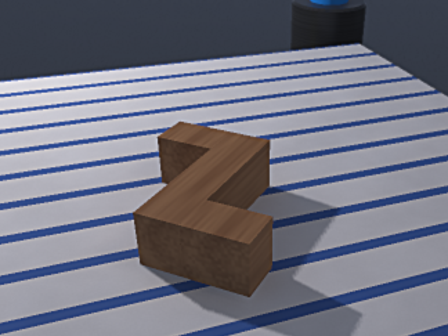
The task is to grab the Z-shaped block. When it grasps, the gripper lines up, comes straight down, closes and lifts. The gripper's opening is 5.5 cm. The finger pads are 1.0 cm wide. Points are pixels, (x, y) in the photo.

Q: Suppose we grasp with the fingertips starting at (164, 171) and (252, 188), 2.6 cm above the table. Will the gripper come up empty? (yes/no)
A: no
